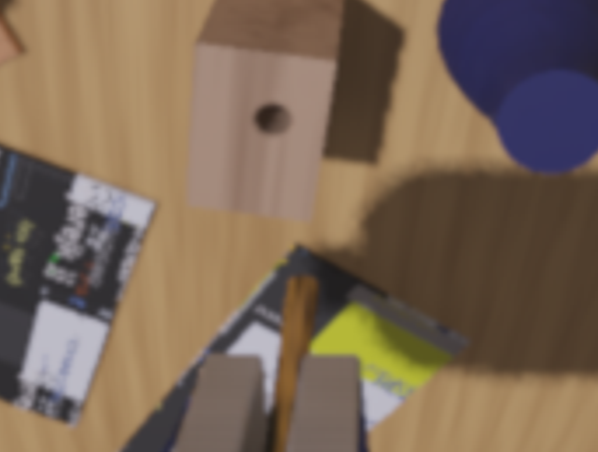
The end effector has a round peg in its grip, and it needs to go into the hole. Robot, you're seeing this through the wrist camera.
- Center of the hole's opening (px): [273, 121]
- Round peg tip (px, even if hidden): [303, 284]
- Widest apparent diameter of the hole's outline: 37 px
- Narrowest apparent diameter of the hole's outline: 32 px
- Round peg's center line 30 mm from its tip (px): [288, 401]
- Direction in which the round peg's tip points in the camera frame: [0.02, -0.70, 0.72]
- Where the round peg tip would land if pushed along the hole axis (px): [305, 269]
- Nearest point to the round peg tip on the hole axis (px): [270, 134]
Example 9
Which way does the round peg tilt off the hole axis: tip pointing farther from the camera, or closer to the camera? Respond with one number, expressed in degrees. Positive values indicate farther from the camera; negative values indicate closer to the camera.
-3
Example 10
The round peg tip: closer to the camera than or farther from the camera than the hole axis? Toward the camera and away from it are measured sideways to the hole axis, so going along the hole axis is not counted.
Farther
